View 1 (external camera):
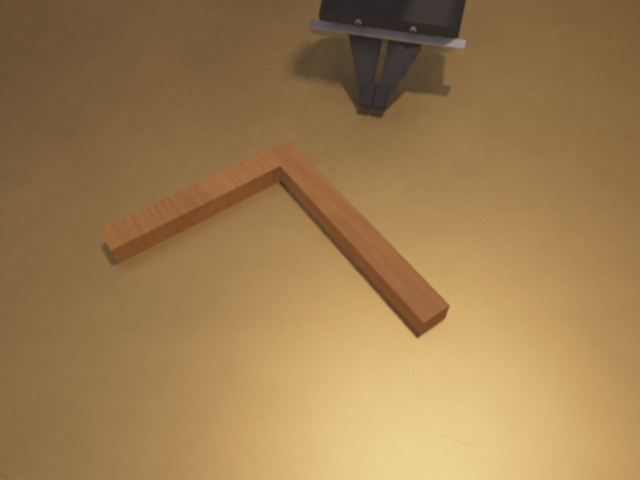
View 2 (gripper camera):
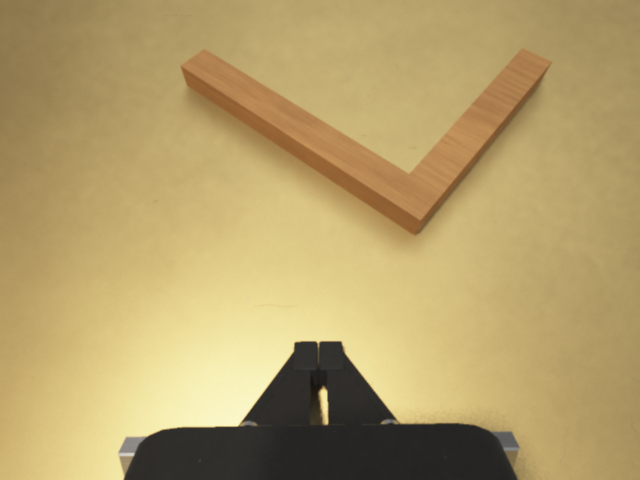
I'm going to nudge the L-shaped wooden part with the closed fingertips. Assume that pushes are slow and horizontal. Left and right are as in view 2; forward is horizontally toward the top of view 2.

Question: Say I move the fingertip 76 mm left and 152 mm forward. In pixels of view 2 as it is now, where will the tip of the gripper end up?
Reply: (171, 56)

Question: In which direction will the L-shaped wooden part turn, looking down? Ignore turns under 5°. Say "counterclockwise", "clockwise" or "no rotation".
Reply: no rotation

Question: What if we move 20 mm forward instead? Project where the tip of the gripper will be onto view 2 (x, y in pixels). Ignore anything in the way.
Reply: (317, 296)

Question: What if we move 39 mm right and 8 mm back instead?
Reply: (431, 371)

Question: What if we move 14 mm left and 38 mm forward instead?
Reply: (282, 252)

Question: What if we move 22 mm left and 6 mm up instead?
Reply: (252, 343)

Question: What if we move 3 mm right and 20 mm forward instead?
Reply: (327, 295)

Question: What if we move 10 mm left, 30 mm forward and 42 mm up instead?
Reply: (285, 212)
